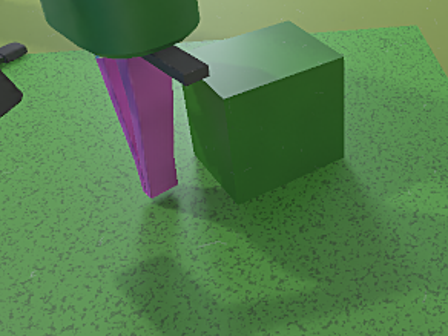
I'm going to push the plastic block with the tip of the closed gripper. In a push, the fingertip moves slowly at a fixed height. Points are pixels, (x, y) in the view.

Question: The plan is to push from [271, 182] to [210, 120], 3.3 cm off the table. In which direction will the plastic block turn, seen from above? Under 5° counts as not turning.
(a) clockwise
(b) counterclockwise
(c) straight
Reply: a
